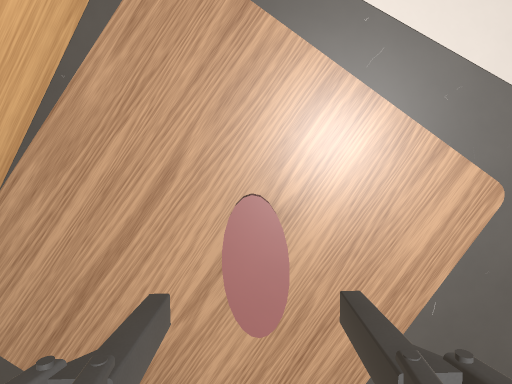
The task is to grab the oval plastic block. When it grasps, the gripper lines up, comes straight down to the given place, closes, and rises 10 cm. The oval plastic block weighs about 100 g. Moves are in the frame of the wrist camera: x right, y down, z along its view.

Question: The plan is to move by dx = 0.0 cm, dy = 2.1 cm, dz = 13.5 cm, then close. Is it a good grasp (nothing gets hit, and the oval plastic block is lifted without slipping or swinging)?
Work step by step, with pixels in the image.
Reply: Open fingertips: [212, 275] and [299, 274]
Their height above the table: 1.0 cm
Way in: clear.
The fingers overlap it by 1.0 cm from their tips.
Width at the pads: 5.7 cm
Once gripped, the pads press on it head-on.
Weight: about 100 g
Center of mass: [255, 264], 1.0 cm horizontally from the middle of where it's gripped
The pads can hold that.
Answer: Yes

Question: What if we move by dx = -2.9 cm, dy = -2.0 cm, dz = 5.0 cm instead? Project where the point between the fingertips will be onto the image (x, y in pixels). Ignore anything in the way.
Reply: [208, 245]

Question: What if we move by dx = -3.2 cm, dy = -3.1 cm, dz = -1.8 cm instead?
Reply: [176, 247]
